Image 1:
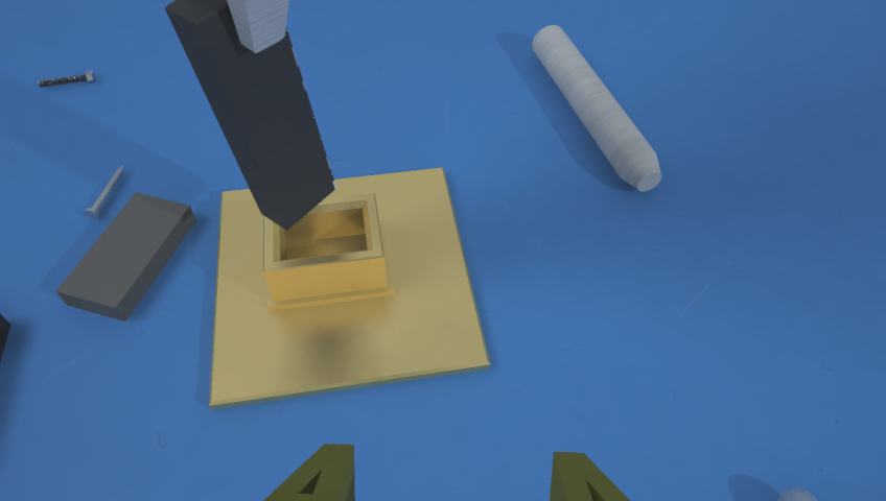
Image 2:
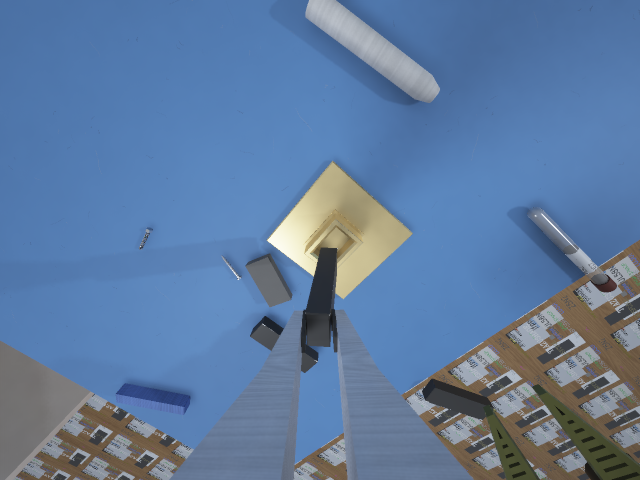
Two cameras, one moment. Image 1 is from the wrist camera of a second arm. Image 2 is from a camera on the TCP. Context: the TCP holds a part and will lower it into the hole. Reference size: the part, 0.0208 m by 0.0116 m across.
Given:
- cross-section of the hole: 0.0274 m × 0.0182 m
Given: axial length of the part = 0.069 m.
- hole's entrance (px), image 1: (321, 229)
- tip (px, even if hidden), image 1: (299, 202)
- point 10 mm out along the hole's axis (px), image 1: (317, 209)
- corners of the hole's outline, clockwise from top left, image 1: (278, 213), (361, 204), (366, 246), (279, 257)
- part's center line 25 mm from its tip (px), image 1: (276, 141)
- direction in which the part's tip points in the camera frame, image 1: [0.08, 0.60, 0.79]
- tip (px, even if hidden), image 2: (329, 260)
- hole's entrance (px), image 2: (333, 248)
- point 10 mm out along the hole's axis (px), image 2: (333, 253)
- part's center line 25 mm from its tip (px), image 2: (326, 279)
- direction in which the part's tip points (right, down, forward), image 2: [0.11, -0.42, 0.90]
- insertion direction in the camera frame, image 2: [0.04, -0.36, 0.93]
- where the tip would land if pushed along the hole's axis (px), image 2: (329, 252)
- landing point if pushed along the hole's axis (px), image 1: (307, 231)
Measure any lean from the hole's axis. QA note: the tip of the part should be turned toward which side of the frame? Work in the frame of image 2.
Left
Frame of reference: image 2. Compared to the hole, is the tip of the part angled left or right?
Right.
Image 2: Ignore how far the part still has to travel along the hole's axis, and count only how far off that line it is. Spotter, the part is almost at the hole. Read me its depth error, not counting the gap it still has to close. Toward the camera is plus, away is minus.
-3.6 mm
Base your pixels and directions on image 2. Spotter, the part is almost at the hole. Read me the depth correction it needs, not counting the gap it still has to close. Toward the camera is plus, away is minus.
+3.6 mm
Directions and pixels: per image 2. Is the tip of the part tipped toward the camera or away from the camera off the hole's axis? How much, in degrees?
4° toward
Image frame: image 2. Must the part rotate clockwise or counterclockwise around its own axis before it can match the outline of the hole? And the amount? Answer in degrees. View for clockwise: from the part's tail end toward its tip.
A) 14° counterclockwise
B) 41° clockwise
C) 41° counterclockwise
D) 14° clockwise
B
